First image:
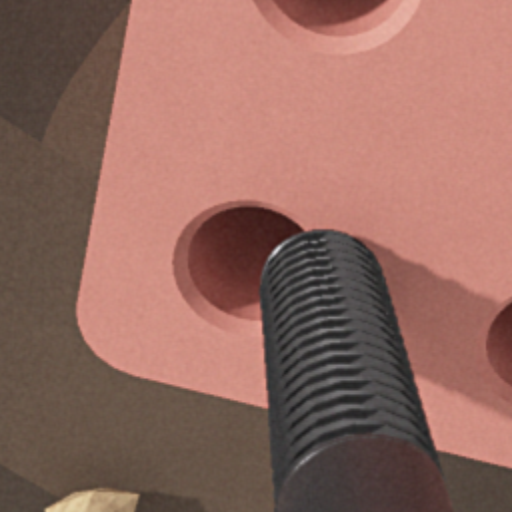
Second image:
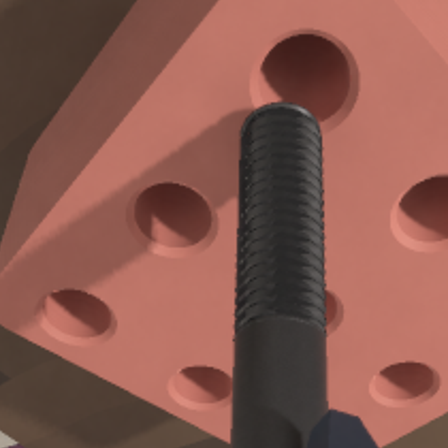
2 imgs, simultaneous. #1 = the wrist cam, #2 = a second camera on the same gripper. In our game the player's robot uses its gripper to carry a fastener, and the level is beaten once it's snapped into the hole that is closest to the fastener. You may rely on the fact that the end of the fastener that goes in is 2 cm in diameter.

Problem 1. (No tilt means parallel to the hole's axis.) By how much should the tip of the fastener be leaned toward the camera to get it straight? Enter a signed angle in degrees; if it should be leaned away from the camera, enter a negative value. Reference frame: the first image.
6.5°
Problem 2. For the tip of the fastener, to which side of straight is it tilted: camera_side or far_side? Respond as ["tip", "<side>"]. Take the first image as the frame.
["tip", "far_side"]
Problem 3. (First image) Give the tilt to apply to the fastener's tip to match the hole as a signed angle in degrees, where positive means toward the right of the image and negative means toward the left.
+8.1°
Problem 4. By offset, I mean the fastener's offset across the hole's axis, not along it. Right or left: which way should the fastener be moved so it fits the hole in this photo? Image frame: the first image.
left
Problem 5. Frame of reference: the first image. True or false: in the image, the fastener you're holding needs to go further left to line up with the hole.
True
